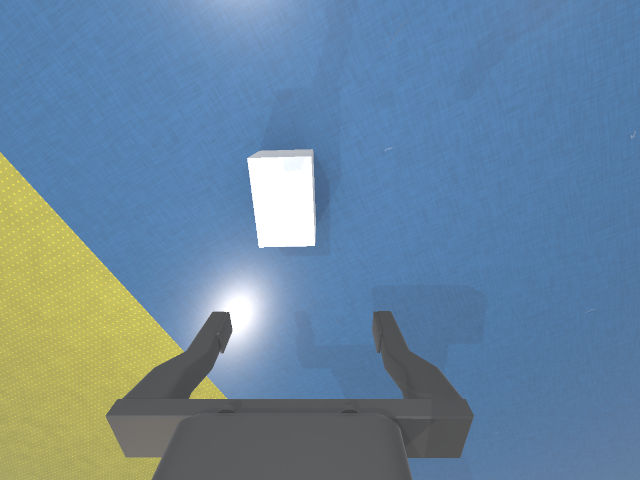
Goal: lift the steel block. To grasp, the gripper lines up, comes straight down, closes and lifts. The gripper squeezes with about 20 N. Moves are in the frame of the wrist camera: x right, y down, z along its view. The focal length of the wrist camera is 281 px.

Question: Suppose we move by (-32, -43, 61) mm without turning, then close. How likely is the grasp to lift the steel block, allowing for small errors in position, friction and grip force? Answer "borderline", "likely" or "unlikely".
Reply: unlikely
